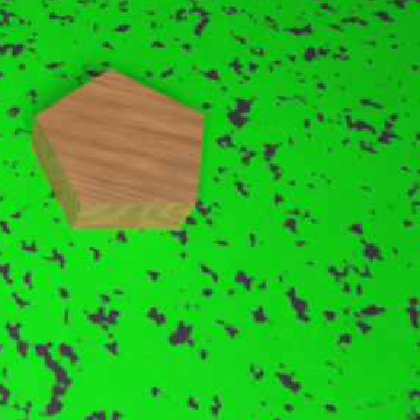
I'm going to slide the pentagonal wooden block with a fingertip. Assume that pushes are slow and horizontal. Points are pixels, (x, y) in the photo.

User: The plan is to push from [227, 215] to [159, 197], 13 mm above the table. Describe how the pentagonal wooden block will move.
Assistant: It slides, and turns clockwise by about 20° (seen from above).
